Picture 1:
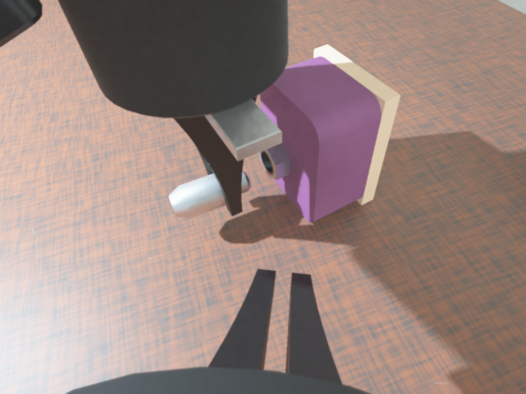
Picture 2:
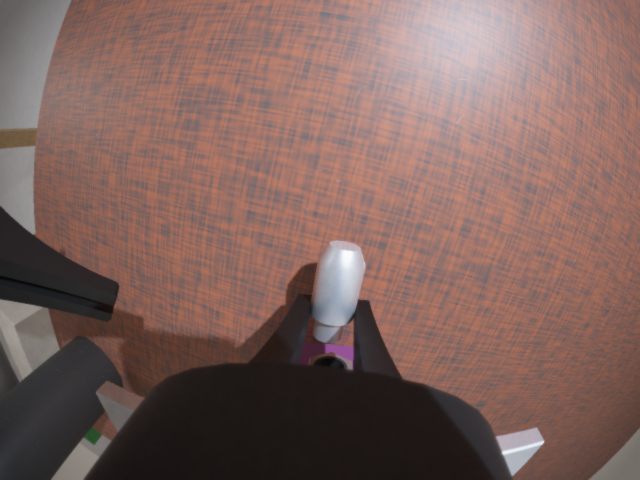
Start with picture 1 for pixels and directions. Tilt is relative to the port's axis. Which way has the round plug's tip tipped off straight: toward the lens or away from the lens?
Toward the lens, by 3°.
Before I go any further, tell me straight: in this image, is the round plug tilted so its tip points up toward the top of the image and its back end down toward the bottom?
No
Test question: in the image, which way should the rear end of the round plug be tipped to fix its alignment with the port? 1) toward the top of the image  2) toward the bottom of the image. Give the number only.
2
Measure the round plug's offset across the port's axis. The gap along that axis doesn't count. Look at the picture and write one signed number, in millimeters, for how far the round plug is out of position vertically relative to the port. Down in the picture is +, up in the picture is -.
+4.8 mm
